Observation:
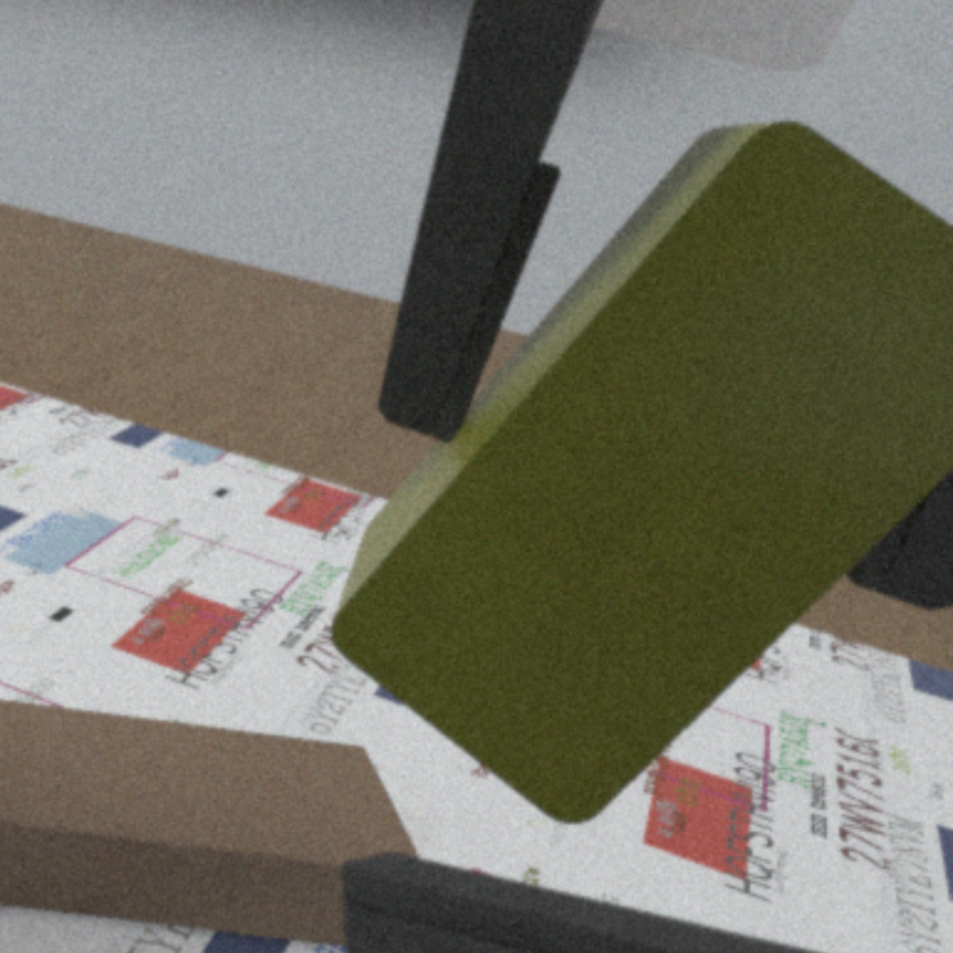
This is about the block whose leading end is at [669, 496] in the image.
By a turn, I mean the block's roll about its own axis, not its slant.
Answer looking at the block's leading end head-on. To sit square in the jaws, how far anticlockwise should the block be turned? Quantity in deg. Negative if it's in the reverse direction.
19

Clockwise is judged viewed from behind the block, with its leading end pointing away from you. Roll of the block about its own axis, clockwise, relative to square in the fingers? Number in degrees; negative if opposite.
-19

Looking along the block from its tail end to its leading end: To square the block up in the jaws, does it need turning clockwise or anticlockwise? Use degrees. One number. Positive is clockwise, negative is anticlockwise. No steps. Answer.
19
